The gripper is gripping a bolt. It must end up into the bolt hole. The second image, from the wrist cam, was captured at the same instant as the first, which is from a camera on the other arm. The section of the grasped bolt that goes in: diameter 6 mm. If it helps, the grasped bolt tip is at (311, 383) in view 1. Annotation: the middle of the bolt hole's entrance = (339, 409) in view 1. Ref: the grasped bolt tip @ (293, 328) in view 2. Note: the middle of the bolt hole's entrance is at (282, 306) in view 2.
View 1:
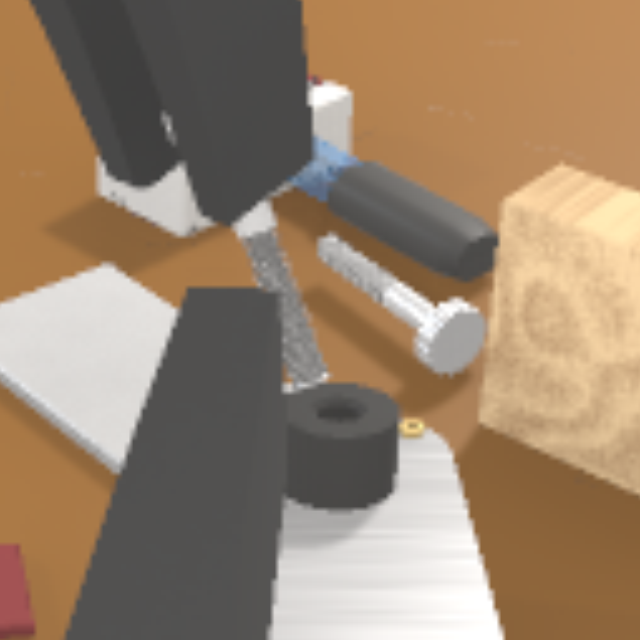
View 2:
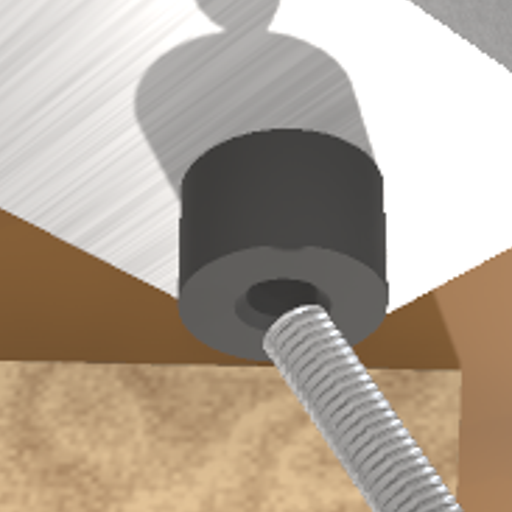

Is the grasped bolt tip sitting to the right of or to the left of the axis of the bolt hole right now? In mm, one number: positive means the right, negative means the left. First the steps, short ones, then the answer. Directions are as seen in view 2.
Leading end at (293, 328), bolt hole at (282, 306)
Gap along the axis ≈ 5.7 mm
Pushed straight in, it lands at (292, 270)
Its miss has a component of 10.6 px to the right
Scale that way ≈ 11.9 px/mm
Offset = 10.6 / 11.9 = 0.9 mm
Answer: +0.9
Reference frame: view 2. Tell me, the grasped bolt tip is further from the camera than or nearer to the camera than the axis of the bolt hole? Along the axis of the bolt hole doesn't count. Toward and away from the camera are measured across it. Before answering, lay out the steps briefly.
View 2: leading end at (293, 328), bolt hole at (282, 306)
View 1: leading end at (311, 383), bolt hole at (339, 409)
Let g be the gap along the axis, d the offset away from view 2's camera, and s the offset to the right in view 2
s ≈ 0.9 mm
In view 2 it looks 1.8 mm out along the axis: 0.83 g + 0.55 d = 1.8
In view 1 it looks -4.0 mm across the axis (right is positive): 0.63 d - 0.78 s = -4.0
Solving: g = 5.6 mm, d = -5.2 mm
Answer: nearer
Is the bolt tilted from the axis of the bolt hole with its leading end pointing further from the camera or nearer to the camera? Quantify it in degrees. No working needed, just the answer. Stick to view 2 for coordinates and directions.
1 degree further
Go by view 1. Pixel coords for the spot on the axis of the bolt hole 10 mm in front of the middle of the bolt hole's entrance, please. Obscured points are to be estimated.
(341, 346)
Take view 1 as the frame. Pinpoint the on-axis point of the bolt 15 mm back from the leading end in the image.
(276, 284)
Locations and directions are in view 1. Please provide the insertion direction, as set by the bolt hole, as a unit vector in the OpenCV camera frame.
[-0.04, 0.92, 0.38]
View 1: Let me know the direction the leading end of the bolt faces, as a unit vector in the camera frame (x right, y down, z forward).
[0.34, 0.94, 0.06]
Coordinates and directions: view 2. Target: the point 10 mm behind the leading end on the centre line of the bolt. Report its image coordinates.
(355, 419)
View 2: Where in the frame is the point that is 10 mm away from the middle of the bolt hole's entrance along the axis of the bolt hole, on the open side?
(283, 406)
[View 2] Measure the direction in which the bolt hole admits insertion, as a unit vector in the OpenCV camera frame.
[0.05, -0.89, 0.45]
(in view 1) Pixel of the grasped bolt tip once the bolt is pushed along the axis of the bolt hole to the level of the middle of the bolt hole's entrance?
(310, 418)
